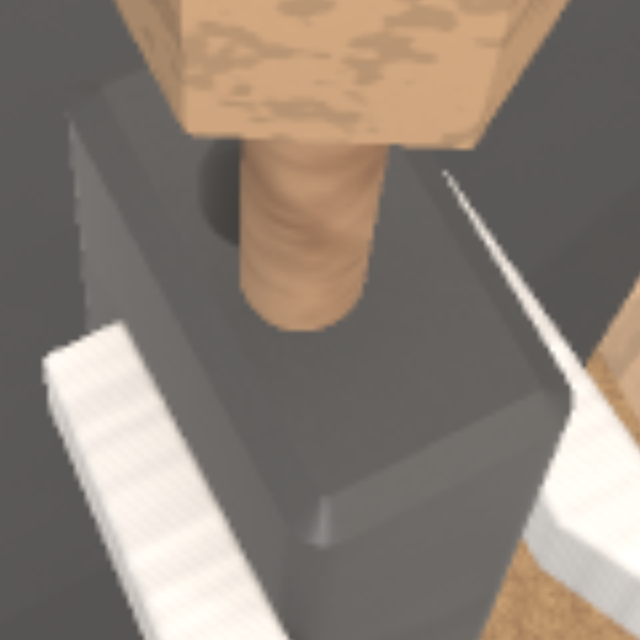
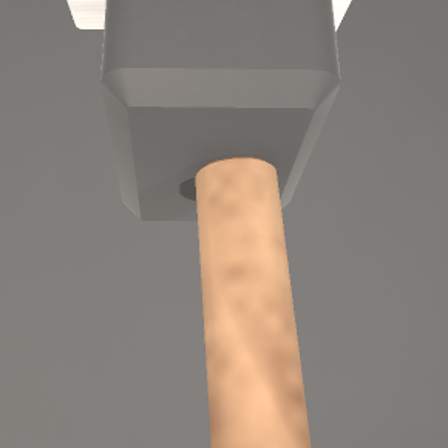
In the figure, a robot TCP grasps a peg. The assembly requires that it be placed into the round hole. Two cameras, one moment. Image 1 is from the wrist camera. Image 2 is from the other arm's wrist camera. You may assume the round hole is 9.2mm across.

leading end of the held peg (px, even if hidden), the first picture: (301, 271)
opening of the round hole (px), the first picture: (268, 186)
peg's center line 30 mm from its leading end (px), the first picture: (319, 99)
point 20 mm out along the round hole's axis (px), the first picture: (278, 39)
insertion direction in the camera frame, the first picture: [-0.05, 0.46, 0.89]
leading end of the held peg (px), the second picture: (235, 172)
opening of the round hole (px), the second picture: (221, 189)
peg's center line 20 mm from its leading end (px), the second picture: (256, 396)
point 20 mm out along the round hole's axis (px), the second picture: (225, 399)
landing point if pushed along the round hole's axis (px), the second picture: (235, 167)
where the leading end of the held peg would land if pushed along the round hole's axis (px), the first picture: (301, 274)
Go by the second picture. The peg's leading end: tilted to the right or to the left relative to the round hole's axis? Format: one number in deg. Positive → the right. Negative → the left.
-3
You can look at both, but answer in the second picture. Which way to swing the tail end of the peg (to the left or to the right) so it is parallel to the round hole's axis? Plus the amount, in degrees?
left, 3°
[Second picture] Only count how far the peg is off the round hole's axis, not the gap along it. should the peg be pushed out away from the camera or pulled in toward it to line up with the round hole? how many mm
pushed out away from the camera, 6 mm
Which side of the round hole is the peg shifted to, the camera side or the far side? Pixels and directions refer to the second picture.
The camera side, 6 mm.
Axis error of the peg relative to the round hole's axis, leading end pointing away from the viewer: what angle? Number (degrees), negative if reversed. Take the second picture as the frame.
4
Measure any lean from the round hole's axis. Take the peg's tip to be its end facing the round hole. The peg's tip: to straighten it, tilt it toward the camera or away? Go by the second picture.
Toward, by 4°.
